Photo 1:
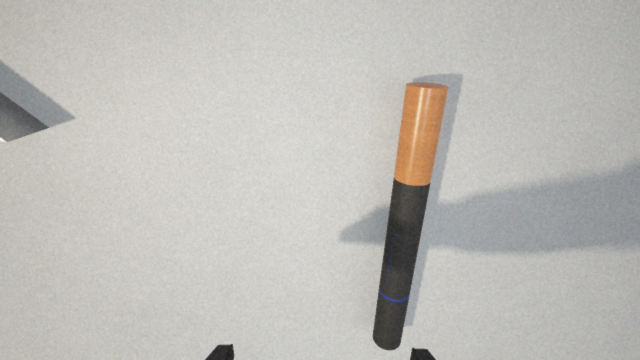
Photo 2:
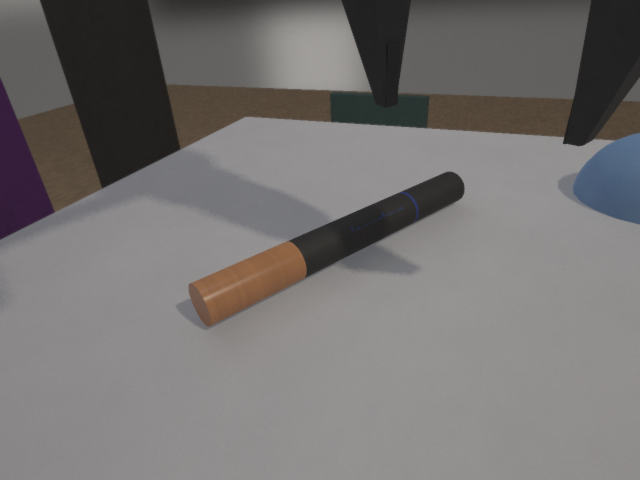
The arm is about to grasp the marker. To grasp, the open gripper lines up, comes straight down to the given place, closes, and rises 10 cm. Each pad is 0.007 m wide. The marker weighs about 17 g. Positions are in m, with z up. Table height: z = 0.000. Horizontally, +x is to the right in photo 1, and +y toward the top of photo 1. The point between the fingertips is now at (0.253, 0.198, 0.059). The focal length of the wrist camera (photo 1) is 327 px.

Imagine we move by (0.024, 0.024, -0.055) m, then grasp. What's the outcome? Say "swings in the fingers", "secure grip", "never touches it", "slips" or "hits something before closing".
secure grip
